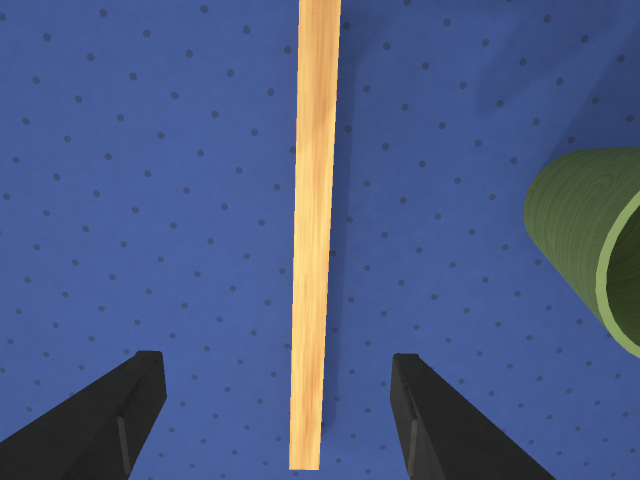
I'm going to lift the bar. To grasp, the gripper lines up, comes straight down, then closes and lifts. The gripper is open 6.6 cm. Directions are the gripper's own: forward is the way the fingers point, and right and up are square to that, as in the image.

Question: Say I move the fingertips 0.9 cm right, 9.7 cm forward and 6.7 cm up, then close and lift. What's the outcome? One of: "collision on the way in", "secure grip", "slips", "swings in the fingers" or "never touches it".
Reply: secure grip

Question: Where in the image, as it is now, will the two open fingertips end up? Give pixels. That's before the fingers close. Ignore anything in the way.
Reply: (240, 119) and (386, 122)

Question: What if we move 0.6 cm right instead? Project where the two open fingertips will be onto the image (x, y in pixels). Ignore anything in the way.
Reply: (184, 375) and (410, 377)

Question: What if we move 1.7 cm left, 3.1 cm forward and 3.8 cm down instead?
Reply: (156, 412) and (328, 414)

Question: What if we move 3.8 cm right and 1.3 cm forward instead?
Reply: (296, 352) and (501, 354)

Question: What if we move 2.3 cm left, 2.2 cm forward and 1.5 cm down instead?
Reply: (123, 375) and (313, 377)
